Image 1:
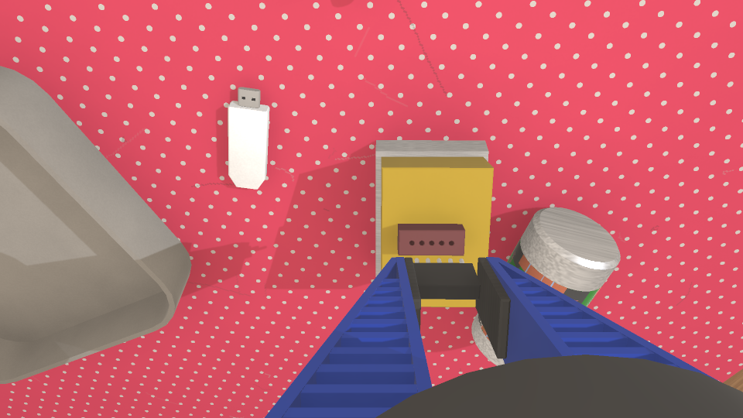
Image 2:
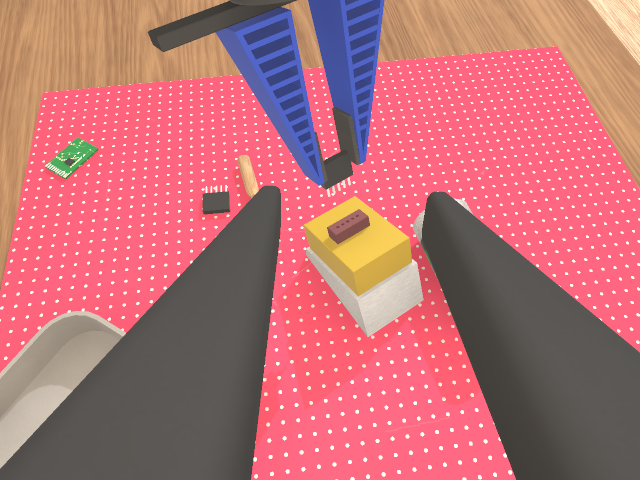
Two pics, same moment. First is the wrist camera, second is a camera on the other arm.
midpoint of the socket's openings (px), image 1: (431, 243)
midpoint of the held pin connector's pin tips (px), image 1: (439, 260)
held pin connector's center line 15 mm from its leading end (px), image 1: (443, 281)
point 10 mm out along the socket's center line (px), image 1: (434, 253)
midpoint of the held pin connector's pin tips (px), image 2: (339, 190)
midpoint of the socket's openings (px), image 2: (347, 221)
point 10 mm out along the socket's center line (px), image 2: (344, 208)
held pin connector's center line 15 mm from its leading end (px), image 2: (335, 168)
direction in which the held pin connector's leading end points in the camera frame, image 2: [0.18, 0.70, 0.69]
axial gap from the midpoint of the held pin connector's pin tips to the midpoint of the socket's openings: 21.8 mm
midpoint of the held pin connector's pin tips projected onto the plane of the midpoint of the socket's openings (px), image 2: (345, 219)
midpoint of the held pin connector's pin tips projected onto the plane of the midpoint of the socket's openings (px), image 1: (432, 237)

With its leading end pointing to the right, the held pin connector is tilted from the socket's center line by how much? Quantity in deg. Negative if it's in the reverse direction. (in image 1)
1

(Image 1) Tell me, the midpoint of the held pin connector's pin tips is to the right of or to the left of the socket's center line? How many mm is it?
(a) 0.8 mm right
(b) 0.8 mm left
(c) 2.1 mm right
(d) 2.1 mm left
a

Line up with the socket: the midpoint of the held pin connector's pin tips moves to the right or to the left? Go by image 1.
left

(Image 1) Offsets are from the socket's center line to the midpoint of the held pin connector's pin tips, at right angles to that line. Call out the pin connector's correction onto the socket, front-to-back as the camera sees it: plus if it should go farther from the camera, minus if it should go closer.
+2.2 mm

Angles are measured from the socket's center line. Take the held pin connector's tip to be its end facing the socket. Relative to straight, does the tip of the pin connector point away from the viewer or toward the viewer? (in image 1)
toward

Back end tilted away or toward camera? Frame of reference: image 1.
away

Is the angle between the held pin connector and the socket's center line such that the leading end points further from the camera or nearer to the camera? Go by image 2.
further

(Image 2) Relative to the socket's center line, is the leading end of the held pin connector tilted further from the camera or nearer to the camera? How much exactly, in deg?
2° further

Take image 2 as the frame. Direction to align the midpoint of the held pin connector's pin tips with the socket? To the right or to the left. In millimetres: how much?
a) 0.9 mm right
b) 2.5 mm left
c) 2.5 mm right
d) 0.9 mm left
a
